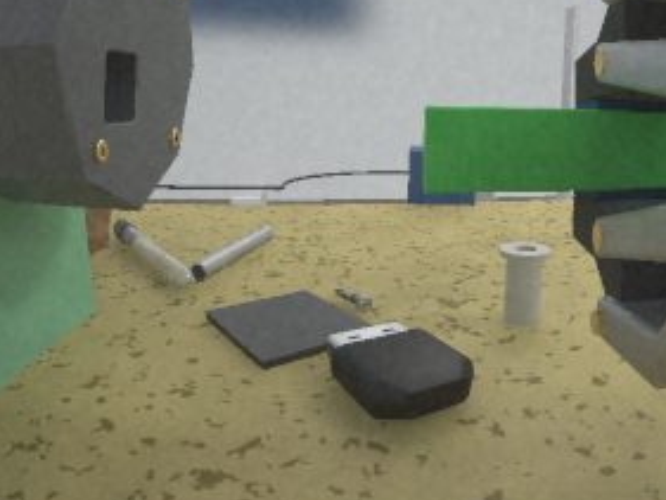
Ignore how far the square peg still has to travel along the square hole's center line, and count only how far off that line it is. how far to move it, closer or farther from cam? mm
farther, 12.5 mm
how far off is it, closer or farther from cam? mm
closer, 12.5 mm
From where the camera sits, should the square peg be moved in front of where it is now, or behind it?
behind
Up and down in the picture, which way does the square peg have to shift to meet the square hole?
Up
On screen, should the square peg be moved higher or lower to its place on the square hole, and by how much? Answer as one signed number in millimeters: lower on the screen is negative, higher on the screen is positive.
+10.6 mm
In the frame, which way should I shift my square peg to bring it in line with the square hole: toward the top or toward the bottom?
top
